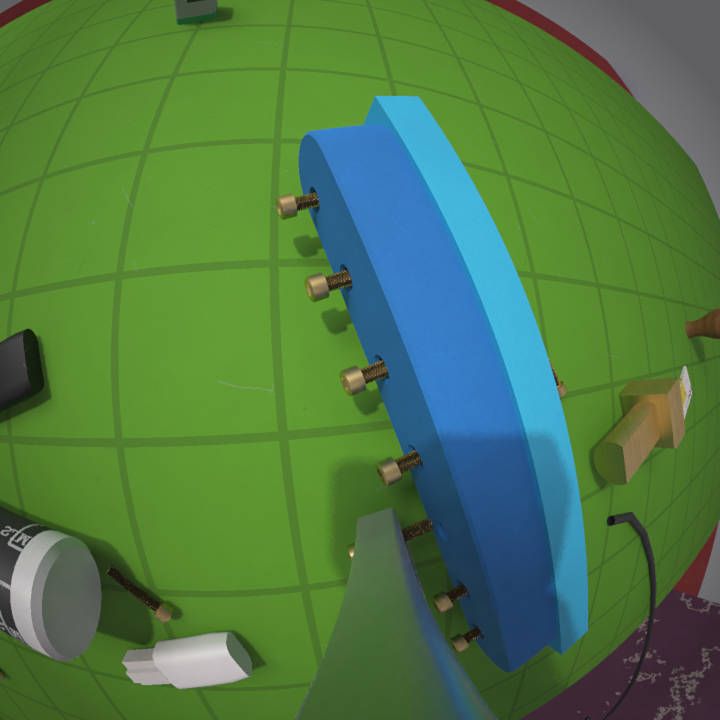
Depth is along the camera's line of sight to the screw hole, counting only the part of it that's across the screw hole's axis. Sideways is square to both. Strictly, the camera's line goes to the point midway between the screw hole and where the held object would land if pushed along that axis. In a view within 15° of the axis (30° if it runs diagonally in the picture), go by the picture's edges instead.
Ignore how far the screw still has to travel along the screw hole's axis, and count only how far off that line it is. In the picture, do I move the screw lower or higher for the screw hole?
Move it lower in the picture.
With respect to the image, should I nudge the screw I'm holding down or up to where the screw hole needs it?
down
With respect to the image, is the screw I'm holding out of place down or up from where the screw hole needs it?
up
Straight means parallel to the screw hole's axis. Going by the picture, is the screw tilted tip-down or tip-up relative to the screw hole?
tip-down
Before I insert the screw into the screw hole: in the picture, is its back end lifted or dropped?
Lifted
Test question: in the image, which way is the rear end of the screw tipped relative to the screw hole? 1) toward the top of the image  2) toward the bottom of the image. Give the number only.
1
